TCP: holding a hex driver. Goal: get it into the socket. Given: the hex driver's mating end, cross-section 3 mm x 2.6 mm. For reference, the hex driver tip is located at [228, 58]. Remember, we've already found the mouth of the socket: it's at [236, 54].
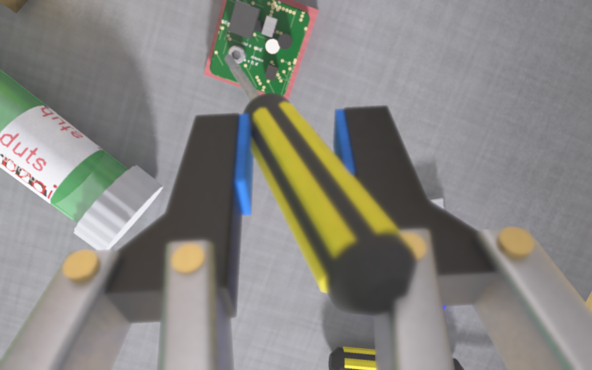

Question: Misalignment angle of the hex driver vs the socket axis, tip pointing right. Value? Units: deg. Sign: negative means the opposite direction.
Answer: -19
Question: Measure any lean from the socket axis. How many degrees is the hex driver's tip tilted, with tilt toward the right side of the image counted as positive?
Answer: -19°
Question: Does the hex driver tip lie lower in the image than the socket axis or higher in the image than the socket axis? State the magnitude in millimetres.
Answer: 0.5 mm lower
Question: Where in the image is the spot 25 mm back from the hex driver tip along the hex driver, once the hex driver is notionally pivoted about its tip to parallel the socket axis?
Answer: [213, 67]
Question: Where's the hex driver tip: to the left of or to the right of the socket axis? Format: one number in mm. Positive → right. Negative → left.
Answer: -1.4
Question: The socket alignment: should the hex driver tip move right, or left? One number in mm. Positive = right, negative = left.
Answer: 1.4
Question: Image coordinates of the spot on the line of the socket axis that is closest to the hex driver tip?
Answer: [232, 56]
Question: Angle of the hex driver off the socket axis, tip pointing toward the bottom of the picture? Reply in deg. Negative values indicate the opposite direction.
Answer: -11
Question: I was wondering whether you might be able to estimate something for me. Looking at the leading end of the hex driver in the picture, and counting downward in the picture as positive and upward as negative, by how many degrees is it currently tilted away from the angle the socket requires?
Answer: -11°
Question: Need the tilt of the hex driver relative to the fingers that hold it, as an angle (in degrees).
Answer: 22
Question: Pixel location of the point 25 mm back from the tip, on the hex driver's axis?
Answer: [245, 83]
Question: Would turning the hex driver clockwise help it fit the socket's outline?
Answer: Yes.
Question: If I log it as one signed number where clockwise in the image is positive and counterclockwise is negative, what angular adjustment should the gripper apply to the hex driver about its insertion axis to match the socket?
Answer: 22°
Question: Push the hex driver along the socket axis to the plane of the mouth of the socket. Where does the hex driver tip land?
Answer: [232, 56]
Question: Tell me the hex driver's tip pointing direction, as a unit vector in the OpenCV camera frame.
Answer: [-0.32, -0.53, 0.79]
